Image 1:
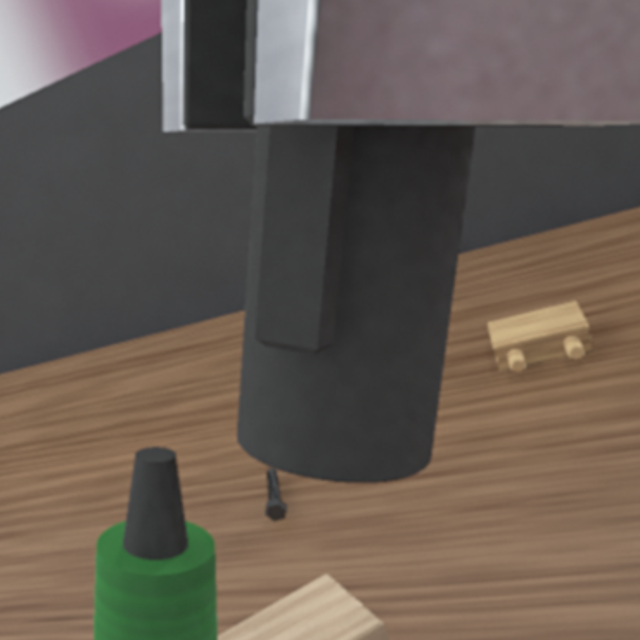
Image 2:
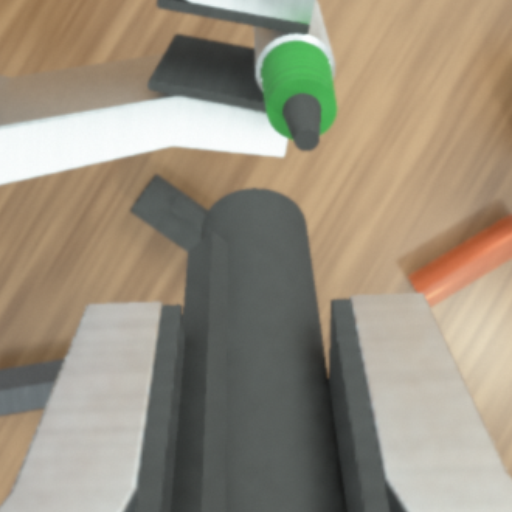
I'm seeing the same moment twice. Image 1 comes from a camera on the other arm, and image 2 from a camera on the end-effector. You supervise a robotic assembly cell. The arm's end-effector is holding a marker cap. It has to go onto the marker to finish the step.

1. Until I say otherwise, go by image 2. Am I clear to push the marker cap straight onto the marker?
Not yet. Swing the marker cap's back end 2° nearer to the camera, pivoting on its leading end. Move the marker cap 7.9 mm to the right and 11.4 mm nearer to the camera. Then slide it straight on.
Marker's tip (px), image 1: x=155, y=454
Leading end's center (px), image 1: x=331, y=447
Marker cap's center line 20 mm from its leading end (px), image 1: x=358, y=168
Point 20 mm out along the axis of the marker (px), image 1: x=155, y=202
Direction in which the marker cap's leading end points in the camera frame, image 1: [-0.04, 0.97, 0.25]
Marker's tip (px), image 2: x=306, y=140
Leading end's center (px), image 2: x=254, y=229
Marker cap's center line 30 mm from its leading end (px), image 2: x=263, y=443
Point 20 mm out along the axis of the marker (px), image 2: x=323, y=242
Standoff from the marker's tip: 2.5 mm
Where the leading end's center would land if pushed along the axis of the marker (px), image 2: x=254, y=217
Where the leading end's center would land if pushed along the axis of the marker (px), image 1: x=329, y=479
